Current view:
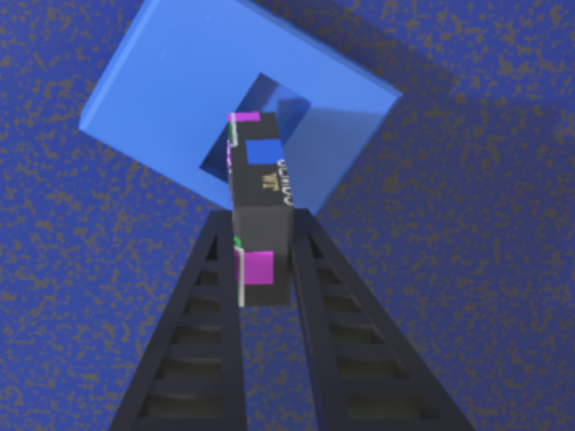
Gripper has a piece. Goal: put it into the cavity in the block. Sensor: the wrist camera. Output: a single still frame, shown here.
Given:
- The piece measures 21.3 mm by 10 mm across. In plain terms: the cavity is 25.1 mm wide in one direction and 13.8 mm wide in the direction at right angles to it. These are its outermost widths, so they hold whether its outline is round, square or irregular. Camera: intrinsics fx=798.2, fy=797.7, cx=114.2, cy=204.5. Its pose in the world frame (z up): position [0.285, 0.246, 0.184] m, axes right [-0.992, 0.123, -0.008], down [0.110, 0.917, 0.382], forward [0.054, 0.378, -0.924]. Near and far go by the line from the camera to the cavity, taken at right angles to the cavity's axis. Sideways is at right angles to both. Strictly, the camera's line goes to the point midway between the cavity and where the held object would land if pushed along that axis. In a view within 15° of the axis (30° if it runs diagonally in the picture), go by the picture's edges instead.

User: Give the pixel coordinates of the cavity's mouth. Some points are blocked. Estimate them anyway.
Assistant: (254, 136)
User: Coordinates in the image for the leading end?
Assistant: (250, 155)
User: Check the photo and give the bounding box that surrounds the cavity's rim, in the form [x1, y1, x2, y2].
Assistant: [198, 71, 313, 196]
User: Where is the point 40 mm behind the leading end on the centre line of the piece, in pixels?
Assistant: (263, 257)
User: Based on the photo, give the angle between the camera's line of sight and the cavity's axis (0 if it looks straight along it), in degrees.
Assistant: 20 degrees
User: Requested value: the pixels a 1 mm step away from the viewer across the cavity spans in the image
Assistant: 4.3
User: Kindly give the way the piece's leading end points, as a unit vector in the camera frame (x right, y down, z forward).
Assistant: [0.09, -0.50, 0.86]
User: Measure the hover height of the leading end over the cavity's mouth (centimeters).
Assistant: 0.18 cm
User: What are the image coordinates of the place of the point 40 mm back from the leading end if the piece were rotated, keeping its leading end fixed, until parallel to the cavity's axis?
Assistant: (285, 230)
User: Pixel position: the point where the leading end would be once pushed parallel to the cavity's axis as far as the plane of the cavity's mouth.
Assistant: (249, 152)
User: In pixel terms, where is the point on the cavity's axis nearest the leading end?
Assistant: (256, 138)
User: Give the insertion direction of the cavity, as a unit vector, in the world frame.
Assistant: [0.00, 0.00, -1.00]
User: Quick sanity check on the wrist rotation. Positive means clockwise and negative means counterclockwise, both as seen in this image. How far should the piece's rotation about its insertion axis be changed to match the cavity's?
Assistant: 34°
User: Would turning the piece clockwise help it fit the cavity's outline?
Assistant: Yes.
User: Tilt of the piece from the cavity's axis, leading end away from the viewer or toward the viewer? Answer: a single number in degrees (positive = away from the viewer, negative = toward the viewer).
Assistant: -5
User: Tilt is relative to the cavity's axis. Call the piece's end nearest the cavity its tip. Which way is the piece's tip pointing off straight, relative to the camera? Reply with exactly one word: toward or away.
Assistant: toward
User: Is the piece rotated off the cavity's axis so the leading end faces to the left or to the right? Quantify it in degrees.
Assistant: right, 8 degrees
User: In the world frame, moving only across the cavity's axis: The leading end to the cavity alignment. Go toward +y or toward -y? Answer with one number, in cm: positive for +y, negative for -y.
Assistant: -0.38
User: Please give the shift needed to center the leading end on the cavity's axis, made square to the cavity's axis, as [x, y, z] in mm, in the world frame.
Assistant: [-1.4, -3.8, 0.0]
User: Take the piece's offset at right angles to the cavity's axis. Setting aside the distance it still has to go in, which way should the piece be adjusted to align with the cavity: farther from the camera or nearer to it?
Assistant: Nearer
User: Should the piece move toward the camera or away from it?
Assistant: toward
